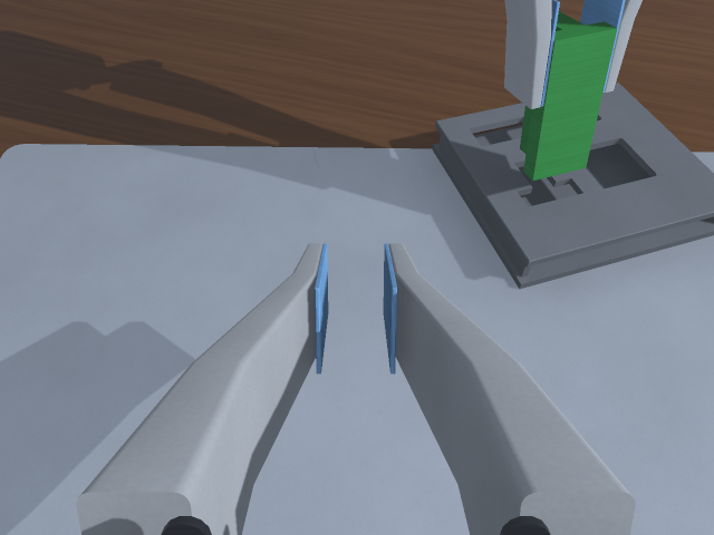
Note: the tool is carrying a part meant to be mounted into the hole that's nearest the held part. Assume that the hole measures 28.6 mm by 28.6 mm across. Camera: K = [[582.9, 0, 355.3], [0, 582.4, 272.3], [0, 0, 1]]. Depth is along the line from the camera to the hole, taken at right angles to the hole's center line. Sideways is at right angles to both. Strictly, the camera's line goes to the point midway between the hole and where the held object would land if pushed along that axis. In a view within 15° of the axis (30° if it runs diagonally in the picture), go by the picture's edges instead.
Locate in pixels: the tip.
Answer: x=543, y=159

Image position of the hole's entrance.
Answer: x=540, y=179

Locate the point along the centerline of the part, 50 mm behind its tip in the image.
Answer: x=562, y=50

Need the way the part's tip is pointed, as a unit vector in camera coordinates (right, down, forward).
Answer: [0.07, 0.74, 0.67]

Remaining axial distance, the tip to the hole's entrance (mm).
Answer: 12.6 mm

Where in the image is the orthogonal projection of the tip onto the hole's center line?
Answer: x=547, y=158

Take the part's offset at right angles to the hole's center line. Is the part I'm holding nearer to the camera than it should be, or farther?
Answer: It's nearer than it should be.

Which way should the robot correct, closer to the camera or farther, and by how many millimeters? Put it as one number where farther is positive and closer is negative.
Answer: +1.3 mm

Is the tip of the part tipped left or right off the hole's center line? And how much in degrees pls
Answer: Right, 6.9 degrees

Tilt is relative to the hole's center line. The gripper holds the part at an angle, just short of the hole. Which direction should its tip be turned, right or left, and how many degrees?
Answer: Left, 6.9 degrees

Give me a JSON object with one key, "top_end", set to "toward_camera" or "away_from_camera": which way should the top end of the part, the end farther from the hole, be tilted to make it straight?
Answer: {"top_end": "toward_camera"}

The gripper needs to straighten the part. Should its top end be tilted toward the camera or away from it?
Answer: toward

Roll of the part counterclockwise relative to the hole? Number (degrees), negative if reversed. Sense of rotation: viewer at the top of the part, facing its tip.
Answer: 0.0
